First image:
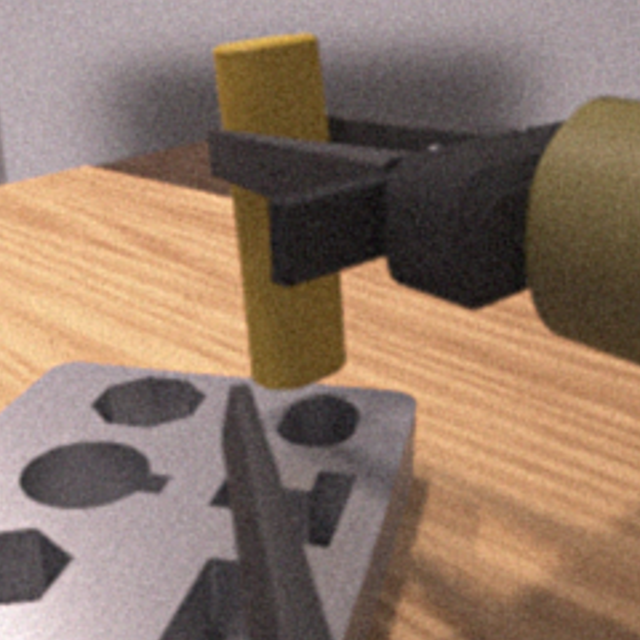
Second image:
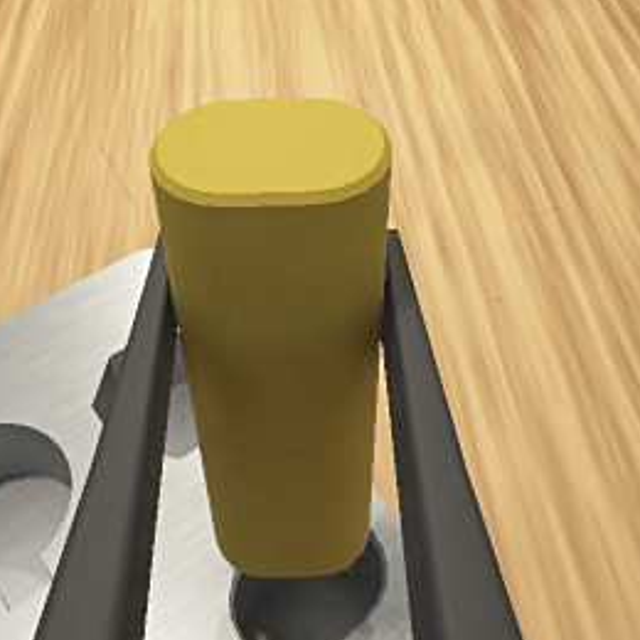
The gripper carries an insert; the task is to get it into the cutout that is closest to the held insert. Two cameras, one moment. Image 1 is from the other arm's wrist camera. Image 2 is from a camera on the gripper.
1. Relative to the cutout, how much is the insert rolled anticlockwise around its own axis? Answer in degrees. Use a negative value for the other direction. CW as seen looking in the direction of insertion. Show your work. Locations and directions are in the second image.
Across its leading end, its midline runs from (221, 527) to (363, 523)
Matched to the cutout, that would run from (233, 569) to (346, 484)
So it's rolled about 36° clockwise
=> -36
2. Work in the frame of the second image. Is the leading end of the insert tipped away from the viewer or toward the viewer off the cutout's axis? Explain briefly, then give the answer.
If it were straight, the insert would be seen about 24° from end-on
It's seen about 27° from end-on
Its tail end leans 27 - 24 = 3° away from the viewer, so its leading end points toward the viewer
=> toward
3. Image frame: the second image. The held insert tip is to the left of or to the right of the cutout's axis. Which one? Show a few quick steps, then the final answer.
Leading end at (292, 525), cutout at (309, 582)
Gap along the axis ≈ 16.3 mm
Pushed straight in, it lands at (291, 557)
Its miss has a component of 18.5 px to the left
Scale that way ≈ 4.47 px/mm
Offset = 18.5 / 4.47 = 4.1 mm
=> left
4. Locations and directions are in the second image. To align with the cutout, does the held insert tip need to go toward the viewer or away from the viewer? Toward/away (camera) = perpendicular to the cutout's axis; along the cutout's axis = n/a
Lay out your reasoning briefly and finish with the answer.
The second image: leading end at (292, 525), cutout at (309, 582)
The first image: leading end at (299, 371), cutout at (319, 418)
Let g be the gap along the axis, d the offset away from the second image's camera, and s the offset to the right in the second image
s ≈ -4.1 mm
In the second image it looks 10.6 mm out along the axis: 0.36 g + 0.93 d + 0.03 s = 10.6
In the first image it looks 15.1 mm out along the axis: 0.88 g + 0.37 d + 0.29 s = 15.1
Solving: g = 16.3 mm, d = 5.2 mm
=> toward
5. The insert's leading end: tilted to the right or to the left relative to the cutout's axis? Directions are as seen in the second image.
right
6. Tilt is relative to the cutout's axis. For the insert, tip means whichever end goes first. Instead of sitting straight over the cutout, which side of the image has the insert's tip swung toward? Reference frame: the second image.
Right
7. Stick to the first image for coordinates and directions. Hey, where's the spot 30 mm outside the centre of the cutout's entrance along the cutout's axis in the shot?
(319, 333)
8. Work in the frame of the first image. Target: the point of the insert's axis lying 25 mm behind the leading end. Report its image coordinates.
(293, 298)
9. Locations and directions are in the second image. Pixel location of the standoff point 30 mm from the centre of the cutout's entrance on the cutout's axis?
(312, 520)
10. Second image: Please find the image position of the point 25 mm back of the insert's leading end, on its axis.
(288, 461)
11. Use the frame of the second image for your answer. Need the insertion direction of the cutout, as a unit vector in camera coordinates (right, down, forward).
[-0.01, 0.75, 0.66]
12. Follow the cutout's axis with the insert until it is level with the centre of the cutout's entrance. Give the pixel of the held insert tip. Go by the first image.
(300, 416)
